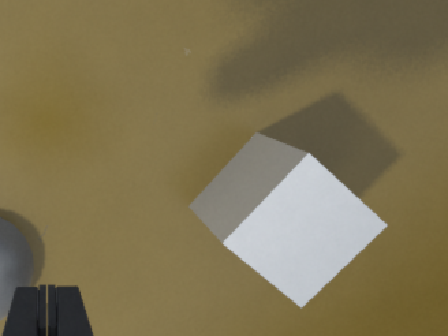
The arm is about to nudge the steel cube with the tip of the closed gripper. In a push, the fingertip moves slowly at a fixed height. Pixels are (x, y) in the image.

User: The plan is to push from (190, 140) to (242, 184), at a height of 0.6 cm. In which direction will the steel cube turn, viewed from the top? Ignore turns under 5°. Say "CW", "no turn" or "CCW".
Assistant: no turn
